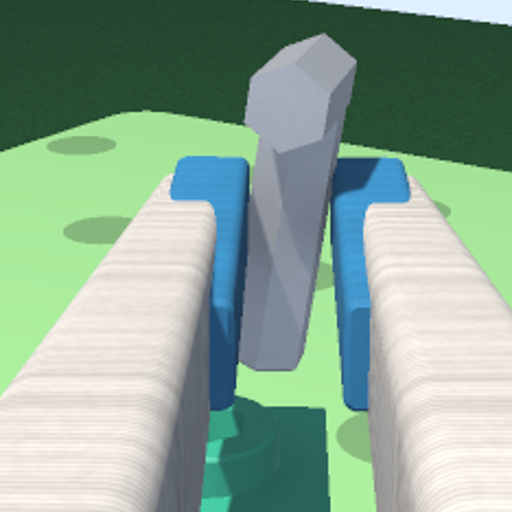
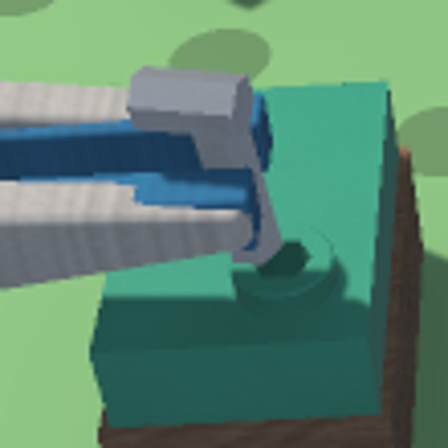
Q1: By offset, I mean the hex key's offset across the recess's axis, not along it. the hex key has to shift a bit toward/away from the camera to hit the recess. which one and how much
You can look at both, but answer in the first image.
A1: away, 2.2 mm
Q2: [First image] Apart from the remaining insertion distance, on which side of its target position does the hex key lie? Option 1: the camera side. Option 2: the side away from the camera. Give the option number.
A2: 1
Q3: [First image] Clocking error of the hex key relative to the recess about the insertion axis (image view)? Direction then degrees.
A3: CW 12 deg
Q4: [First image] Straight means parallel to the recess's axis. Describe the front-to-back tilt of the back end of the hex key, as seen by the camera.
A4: Leaning toward the camera
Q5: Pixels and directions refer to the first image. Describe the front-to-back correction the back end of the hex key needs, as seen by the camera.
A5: Leaning away from the camera
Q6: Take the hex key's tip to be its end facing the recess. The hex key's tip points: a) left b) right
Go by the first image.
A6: a
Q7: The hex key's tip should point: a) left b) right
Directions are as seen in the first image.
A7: b
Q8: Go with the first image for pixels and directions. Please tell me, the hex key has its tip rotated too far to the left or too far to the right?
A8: Too far to the left.
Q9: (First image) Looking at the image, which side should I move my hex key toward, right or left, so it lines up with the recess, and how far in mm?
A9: Left, 6.3 mm
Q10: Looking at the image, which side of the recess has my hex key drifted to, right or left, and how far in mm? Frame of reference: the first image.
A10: Right, 6.3 mm
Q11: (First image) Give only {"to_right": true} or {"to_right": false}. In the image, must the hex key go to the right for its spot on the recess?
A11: {"to_right": false}
